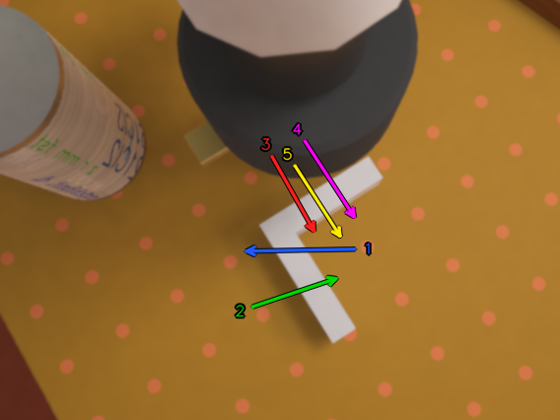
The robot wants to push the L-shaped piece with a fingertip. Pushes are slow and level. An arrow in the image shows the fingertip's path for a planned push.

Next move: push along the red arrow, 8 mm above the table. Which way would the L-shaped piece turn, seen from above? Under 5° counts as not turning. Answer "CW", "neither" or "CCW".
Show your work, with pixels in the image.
The push goes from [272, 156] to [313, 230].
In the image, it goes mostly down.
The center of mass is at [318, 241].
The push's line passes through the center of mass.
Pushing down, through the center of mass, slides it with almost no turn.
Answer: neither
